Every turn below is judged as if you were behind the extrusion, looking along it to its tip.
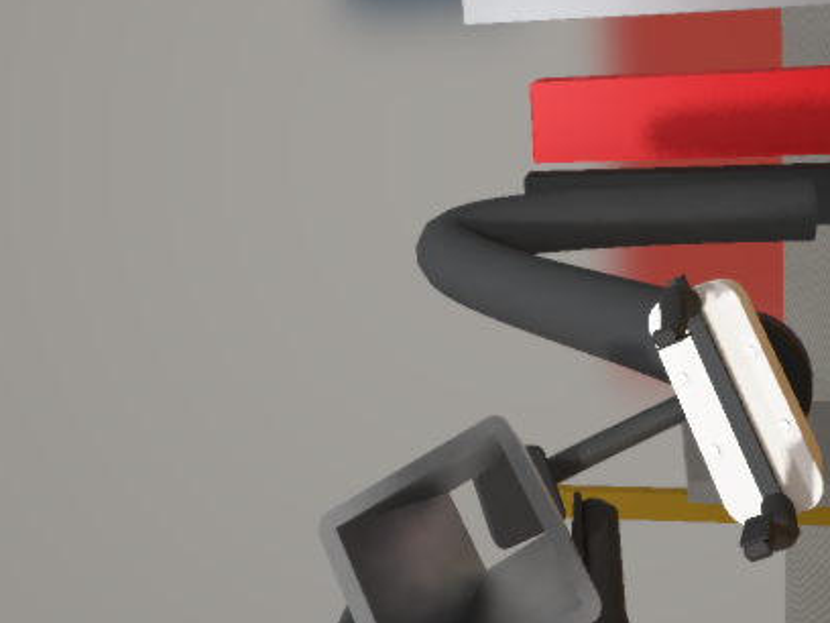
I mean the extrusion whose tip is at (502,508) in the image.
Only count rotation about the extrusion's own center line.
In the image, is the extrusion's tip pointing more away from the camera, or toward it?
Away
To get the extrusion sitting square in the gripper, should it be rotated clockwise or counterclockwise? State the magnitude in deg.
31 deg clockwise
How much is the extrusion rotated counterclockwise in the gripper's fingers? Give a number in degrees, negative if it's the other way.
+31
